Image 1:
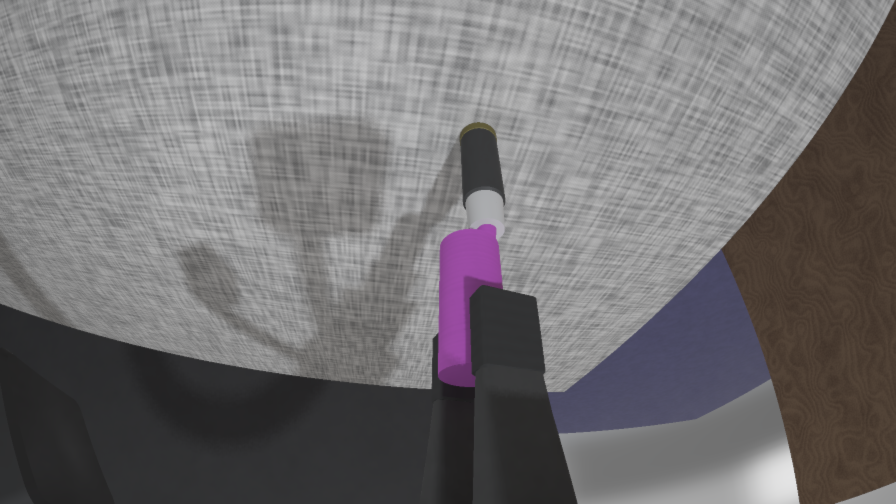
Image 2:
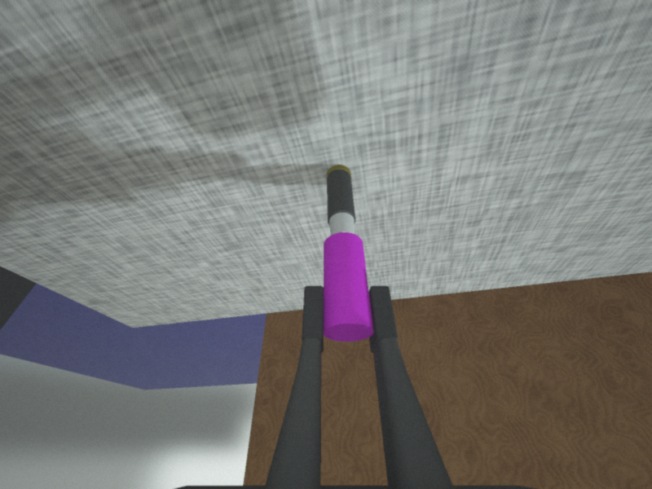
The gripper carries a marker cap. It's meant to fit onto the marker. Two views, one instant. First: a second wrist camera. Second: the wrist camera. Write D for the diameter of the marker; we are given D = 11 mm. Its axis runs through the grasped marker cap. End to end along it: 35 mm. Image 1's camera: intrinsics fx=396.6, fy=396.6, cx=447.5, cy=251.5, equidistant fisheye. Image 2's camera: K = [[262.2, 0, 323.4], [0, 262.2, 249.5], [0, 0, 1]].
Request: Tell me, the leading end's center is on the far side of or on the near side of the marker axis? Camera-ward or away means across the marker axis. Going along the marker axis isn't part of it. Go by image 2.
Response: Near side
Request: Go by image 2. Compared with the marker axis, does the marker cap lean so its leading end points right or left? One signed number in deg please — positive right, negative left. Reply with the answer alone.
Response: 0
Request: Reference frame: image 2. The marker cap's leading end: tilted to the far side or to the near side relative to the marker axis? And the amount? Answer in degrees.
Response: 0°
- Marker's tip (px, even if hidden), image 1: (488, 250)
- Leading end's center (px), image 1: (469, 247)
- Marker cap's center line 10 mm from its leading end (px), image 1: (470, 279)
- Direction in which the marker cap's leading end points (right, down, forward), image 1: [0.00, -0.79, 0.61]
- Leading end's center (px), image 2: (343, 244)
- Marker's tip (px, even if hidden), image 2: (343, 252)
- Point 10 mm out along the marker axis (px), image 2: (345, 273)
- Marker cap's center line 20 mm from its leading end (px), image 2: (345, 290)
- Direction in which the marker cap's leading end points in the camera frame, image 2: [0.00, -0.79, 0.61]
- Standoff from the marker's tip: 0.2 mm
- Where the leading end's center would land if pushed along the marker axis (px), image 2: (343, 244)
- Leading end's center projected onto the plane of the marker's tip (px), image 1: (469, 246)
